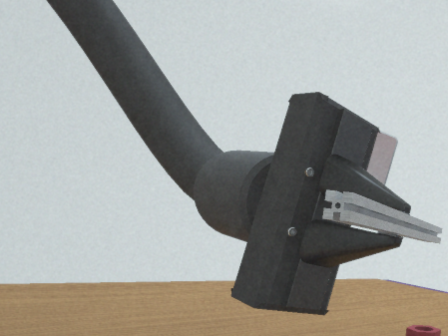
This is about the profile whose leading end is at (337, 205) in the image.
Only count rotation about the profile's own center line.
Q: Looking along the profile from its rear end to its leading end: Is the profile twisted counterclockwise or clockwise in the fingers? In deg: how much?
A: clockwise, 7°

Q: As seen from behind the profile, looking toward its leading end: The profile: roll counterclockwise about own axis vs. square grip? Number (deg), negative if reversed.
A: -7

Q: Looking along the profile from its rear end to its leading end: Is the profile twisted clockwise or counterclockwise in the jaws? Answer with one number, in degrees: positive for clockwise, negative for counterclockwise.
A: 7

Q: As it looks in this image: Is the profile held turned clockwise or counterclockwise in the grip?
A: counterclockwise
